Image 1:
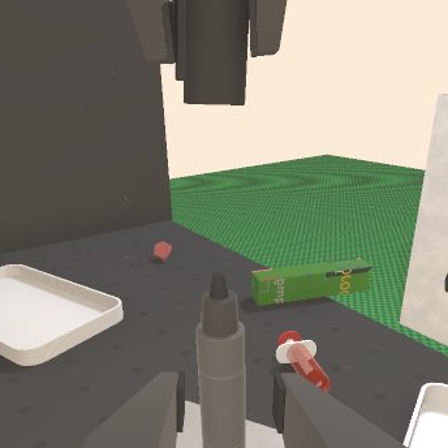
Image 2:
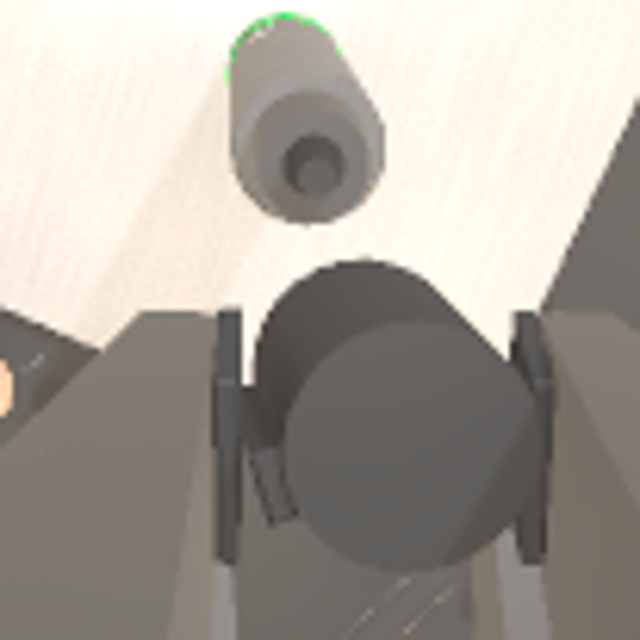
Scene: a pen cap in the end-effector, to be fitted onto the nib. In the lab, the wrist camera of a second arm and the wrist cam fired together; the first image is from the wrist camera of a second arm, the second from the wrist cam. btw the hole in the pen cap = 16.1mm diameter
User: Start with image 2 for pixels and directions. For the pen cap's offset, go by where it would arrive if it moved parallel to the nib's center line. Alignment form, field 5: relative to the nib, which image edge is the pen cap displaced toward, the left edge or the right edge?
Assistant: Right edge
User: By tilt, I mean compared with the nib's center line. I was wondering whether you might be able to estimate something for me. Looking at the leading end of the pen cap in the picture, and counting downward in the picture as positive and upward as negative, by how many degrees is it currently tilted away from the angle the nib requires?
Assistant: +3°
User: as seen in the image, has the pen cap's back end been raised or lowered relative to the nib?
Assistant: it's been raised.
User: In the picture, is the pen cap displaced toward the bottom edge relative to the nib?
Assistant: Yes
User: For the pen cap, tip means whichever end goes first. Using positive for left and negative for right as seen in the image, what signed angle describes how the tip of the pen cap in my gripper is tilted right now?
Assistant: 3°
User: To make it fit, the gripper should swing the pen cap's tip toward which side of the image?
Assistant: Right
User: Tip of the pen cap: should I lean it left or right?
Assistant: Right.
